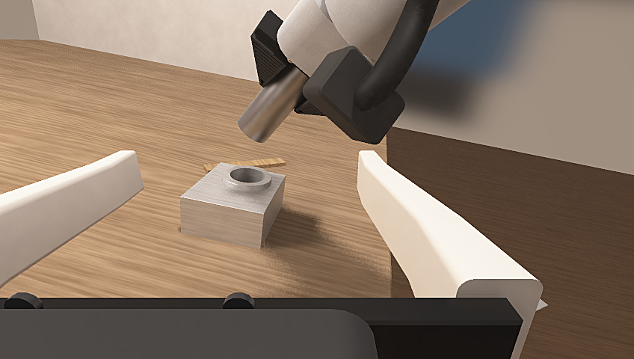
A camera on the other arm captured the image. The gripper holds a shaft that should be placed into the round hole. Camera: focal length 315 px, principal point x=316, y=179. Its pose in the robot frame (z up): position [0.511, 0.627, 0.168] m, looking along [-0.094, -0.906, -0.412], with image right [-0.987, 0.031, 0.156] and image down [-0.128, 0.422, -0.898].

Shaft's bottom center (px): x=252, y=129
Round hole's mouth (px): x=247, y=175
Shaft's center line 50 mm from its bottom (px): x=285, y=90
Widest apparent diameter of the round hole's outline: 35 px
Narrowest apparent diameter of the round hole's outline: 14 px
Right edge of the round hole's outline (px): x=265, y=176
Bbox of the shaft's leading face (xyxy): [237, 117, 266, 142]
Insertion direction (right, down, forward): [-0.16, 0.90, 0.41]
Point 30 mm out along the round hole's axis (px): x=249, y=146
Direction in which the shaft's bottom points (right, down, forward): [-0.65, 0.61, 0.45]
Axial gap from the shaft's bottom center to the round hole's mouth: 46.4 mm
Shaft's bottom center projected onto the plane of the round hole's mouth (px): x=249, y=174
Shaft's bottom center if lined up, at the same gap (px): x=251, y=130
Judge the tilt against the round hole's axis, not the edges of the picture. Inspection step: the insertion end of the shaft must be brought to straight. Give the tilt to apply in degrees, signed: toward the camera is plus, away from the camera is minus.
16°
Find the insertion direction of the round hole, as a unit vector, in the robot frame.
[0.00, 0.00, -1.00]
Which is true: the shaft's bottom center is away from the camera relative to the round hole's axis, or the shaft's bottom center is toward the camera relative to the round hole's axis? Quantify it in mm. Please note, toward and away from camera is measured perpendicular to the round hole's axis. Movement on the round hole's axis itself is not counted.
Unclear from this view: somewhere between 5.0 mm toward and 6.0 mm away. I'd look again from closer, or from another side.
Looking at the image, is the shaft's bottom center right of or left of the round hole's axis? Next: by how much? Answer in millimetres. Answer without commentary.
Right, 1.4 mm
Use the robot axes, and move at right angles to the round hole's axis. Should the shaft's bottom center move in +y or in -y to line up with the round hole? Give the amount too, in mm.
Hard to tell from this view: somewhere between 1.0 mm -y and 9.0 mm +y. I'd look again from closer, or from another side.
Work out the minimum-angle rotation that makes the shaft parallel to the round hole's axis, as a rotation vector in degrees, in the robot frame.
[10, 32, 0]
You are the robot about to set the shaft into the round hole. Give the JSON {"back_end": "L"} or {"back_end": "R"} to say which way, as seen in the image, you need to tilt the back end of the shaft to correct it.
{"back_end": "L"}
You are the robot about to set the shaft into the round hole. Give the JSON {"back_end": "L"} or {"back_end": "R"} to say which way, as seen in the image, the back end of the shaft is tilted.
{"back_end": "R"}
